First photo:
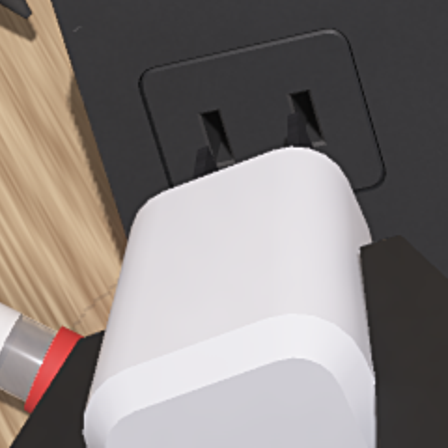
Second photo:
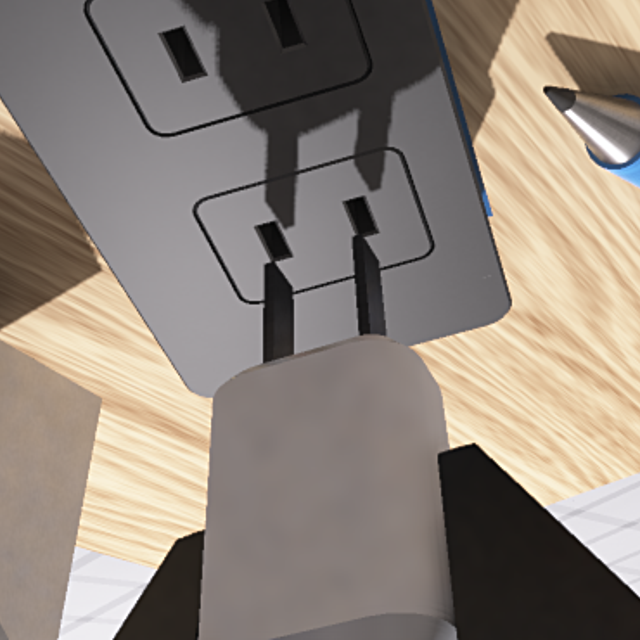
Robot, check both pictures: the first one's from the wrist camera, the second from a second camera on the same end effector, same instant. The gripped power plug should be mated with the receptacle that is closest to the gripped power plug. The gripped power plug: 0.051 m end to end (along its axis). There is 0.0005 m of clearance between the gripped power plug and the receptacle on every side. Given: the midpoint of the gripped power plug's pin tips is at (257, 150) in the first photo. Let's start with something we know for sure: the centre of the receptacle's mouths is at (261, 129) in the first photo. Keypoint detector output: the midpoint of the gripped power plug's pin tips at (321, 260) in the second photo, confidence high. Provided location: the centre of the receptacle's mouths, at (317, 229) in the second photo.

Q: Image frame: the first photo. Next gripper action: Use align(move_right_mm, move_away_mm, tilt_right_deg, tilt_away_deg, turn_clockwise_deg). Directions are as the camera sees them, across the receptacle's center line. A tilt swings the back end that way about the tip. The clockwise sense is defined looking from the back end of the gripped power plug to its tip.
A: align(0.1, 0.0, -3, 2, 7)
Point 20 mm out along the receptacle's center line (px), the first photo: (245, 216)
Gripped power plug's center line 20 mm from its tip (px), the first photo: (251, 241)
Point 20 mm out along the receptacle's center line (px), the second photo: (332, 354)
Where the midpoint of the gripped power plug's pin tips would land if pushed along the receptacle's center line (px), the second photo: (318, 229)
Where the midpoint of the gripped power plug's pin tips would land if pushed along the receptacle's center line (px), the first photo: (260, 129)
